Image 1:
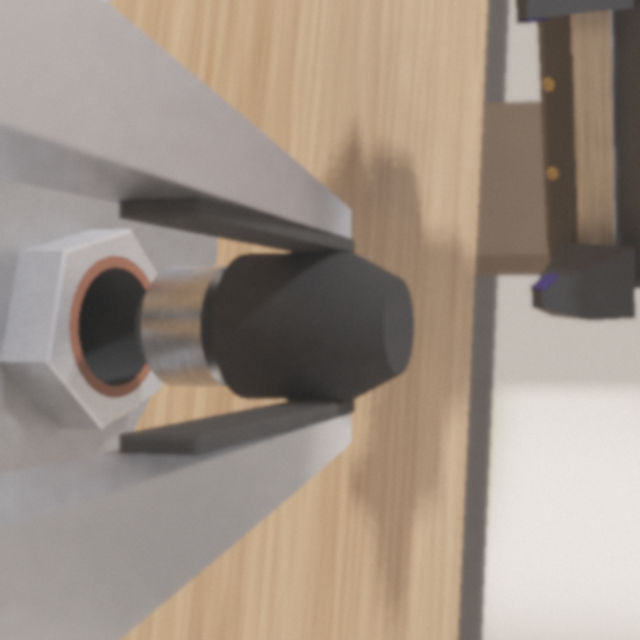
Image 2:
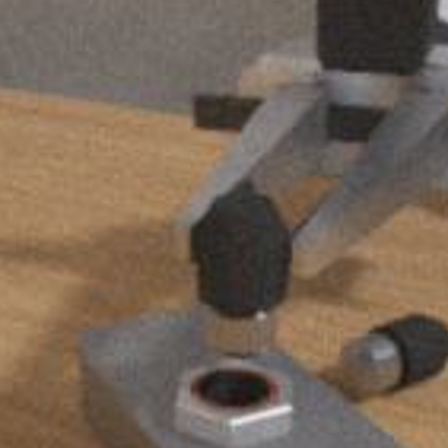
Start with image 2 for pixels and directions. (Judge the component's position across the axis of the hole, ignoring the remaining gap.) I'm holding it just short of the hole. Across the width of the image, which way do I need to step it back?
To the left.
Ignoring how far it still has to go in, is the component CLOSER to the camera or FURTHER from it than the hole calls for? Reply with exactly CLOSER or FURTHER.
FURTHER
